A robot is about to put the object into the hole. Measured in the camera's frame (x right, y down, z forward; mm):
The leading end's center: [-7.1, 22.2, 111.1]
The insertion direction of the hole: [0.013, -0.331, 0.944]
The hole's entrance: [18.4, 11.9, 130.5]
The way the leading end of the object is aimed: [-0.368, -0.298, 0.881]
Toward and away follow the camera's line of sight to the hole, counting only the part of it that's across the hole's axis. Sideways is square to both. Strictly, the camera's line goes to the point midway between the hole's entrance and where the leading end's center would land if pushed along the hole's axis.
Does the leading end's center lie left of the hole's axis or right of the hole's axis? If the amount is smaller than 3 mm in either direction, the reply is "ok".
left
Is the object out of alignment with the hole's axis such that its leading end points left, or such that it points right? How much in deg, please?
left, 22 degrees
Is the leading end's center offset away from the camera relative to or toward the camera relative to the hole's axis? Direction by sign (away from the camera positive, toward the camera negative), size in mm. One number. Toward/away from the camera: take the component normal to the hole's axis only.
1.4
